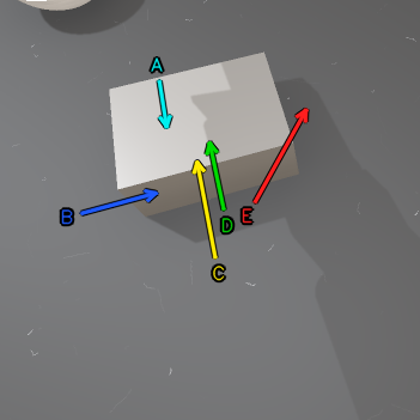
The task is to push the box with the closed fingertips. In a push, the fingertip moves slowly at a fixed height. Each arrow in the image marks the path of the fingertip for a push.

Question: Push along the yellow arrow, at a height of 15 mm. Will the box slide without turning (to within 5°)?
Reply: No.
